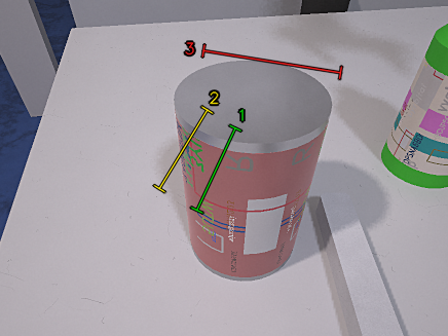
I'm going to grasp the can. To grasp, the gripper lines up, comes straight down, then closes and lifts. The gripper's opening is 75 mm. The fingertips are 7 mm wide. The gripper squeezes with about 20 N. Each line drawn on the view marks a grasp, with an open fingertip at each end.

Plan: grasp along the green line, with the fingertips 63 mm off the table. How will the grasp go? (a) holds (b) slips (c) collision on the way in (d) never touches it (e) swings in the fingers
a
